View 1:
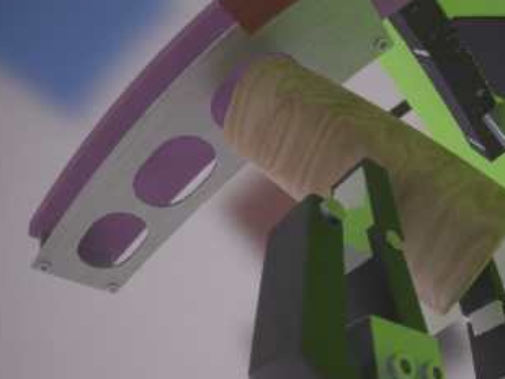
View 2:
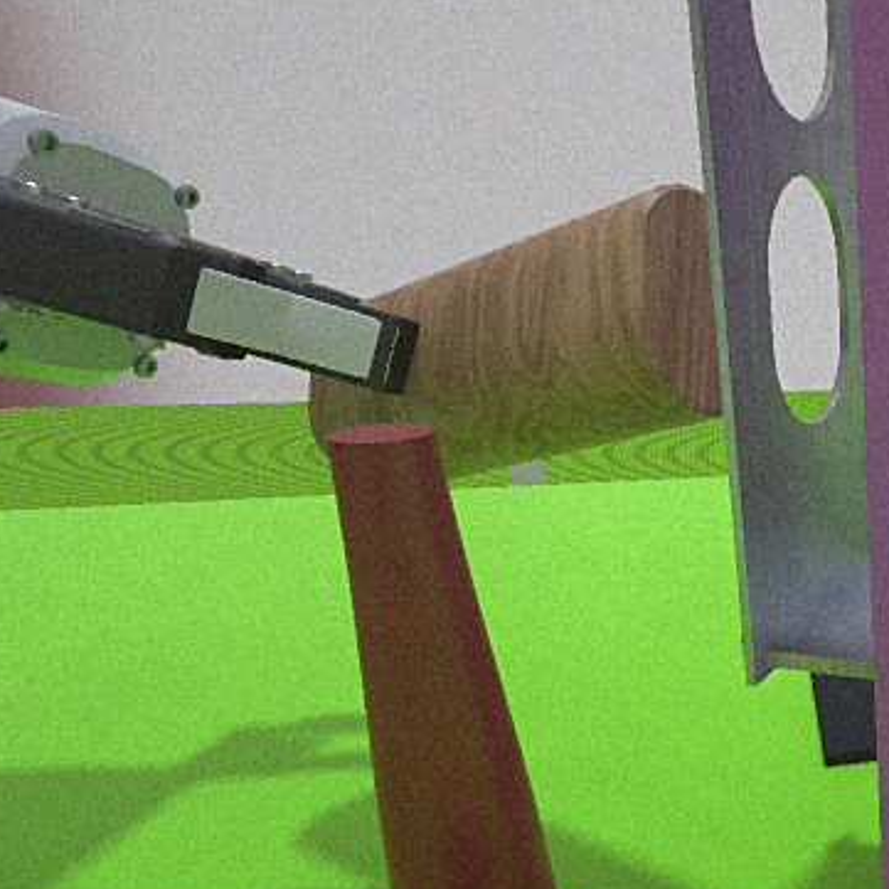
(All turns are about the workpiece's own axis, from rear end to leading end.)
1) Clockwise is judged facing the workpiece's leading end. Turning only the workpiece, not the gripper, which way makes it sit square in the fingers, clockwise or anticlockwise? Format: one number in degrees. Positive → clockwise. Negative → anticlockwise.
-16
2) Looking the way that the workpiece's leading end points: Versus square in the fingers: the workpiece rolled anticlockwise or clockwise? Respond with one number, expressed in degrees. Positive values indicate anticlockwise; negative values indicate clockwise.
16
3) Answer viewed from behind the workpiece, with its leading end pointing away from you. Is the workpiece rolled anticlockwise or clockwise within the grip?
anticlockwise
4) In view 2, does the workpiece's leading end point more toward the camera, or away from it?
toward
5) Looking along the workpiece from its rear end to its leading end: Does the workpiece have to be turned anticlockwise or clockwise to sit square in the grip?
clockwise
